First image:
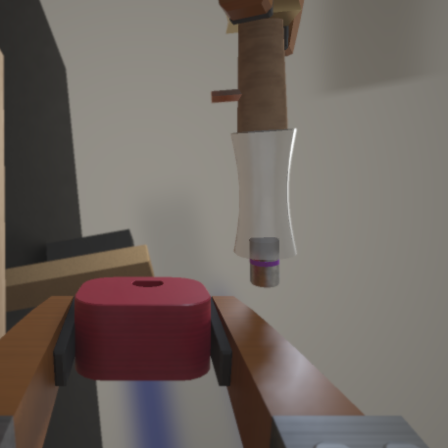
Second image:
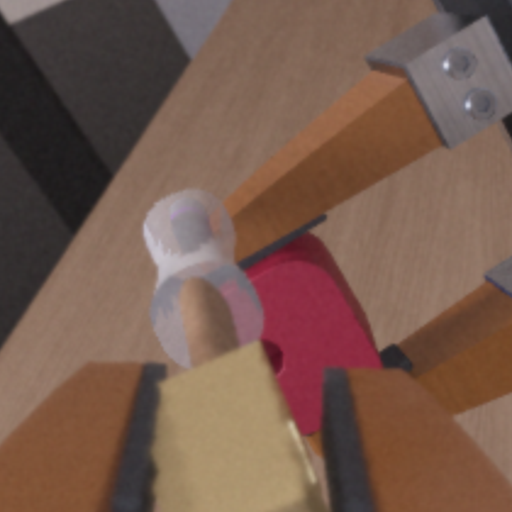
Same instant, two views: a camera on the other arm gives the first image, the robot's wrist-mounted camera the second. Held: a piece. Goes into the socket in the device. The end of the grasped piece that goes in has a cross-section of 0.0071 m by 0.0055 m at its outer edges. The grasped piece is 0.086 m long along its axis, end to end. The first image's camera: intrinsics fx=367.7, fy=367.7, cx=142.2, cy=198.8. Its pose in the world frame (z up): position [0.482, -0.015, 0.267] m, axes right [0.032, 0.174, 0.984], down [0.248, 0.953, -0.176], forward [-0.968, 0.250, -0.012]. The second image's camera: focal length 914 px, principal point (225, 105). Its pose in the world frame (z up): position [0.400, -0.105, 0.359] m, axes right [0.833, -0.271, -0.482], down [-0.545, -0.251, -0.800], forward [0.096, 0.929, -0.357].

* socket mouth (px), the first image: (147, 282)
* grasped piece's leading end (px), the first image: (264, 282)
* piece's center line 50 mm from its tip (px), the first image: (261, 76)
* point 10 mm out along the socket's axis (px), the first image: (147, 244)
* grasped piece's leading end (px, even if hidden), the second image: (186, 217)
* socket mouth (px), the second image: (261, 361)
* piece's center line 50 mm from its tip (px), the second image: (217, 364)
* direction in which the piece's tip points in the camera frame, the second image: [-0.11, -0.22, 0.97]
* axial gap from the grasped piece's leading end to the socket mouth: 0.06 cm
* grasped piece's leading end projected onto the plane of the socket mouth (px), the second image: (186, 216)
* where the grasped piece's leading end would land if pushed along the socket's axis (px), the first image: (264, 284)
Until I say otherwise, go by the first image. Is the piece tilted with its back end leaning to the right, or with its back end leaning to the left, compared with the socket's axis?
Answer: left
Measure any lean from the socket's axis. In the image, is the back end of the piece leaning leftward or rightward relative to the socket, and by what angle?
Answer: Leftward, 2.3°
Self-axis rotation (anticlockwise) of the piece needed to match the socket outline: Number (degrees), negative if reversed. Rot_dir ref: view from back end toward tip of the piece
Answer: 7.3
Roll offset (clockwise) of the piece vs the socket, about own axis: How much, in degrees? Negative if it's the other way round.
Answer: 7.3
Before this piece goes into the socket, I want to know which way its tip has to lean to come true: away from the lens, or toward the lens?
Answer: Toward the lens
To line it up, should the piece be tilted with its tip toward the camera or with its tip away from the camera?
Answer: Tilt it 7.1° with its tip toward the camera.
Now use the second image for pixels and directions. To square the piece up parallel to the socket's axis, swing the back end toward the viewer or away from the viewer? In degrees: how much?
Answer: away, 0.5 degrees
